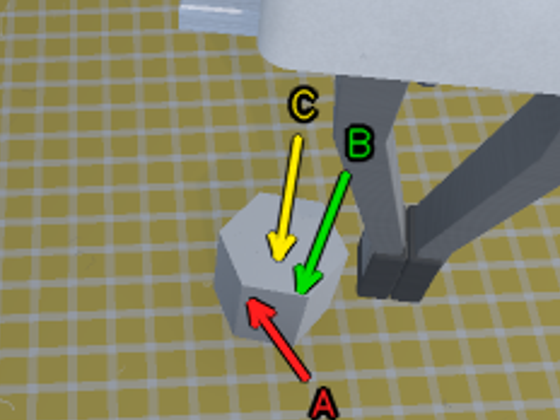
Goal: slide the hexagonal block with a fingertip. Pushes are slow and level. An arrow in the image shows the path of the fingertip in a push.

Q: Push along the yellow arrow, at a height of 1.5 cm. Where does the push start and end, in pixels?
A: From [298, 138] to [278, 256]

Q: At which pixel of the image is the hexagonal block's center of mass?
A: [276, 271]

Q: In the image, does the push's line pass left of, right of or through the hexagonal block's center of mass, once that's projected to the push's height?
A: Through it

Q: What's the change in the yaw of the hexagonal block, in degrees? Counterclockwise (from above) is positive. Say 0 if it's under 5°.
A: 0
